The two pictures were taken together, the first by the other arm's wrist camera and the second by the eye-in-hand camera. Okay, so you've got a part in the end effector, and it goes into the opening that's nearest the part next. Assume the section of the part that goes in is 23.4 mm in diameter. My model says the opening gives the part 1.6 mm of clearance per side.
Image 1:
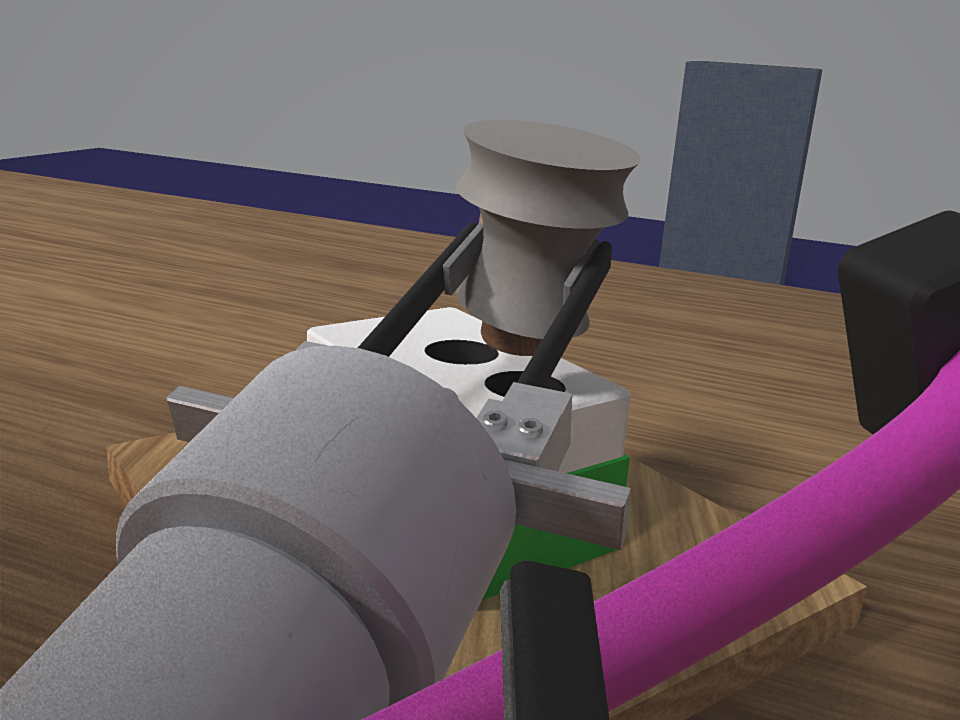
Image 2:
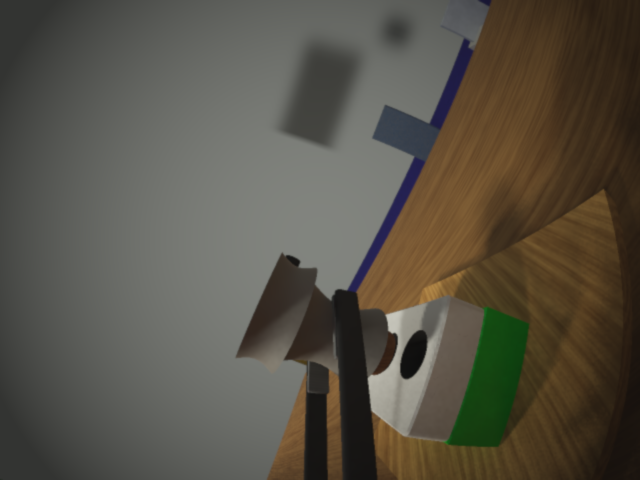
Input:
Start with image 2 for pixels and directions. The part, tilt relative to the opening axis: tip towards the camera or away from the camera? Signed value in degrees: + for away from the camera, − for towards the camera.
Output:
8
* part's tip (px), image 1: (516, 340)
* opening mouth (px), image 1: (525, 385)
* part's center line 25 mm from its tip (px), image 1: (529, 267)
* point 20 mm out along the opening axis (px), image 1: (529, 327)
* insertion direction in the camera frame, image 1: [-0.06, 0.94, 0.34]
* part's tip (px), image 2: (382, 353)
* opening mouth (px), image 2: (413, 354)
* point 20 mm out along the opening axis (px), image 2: (378, 343)
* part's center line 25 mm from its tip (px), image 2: (336, 337)
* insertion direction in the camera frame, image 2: [0.93, 0.37, -0.04]
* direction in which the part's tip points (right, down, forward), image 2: [0.90, 0.42, 0.10]
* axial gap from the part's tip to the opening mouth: 15.7 mm
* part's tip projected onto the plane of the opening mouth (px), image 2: (409, 361)
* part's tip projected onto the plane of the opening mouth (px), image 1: (512, 385)

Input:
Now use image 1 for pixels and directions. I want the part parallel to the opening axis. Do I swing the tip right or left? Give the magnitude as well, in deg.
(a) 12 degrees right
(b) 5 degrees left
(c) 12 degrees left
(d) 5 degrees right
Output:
d

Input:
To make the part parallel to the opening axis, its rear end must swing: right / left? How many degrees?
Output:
5 degrees left
